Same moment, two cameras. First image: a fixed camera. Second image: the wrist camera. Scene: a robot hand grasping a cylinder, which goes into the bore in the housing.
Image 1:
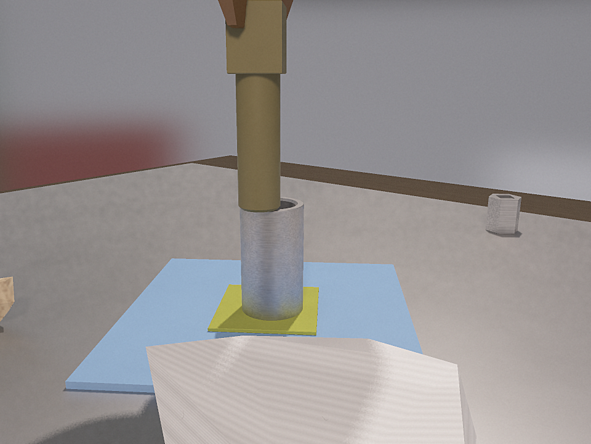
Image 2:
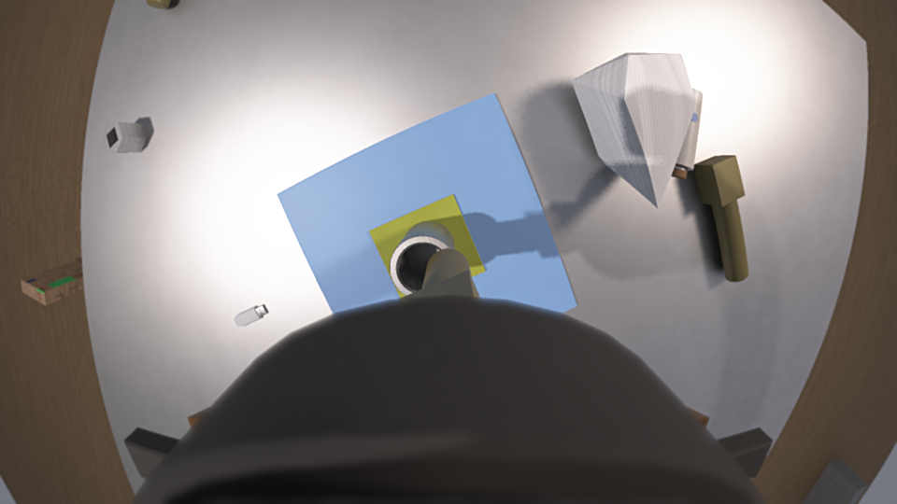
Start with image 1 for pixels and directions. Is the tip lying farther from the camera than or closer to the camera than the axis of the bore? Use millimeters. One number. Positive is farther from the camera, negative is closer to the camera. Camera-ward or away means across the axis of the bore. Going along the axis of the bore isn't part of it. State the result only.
-11.6

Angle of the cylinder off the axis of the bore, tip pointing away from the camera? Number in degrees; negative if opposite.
0.0
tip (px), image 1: (259, 208)
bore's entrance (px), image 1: (271, 203)
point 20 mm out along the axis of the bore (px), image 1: (271, 167)
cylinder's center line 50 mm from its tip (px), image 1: (258, 112)
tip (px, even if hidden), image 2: (448, 269)
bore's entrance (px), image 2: (422, 268)
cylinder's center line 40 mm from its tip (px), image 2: (448, 292)
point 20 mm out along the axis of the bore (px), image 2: (420, 279)
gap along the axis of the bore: 0.2 mm
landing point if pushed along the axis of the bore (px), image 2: (448, 269)
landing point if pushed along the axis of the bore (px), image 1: (259, 208)
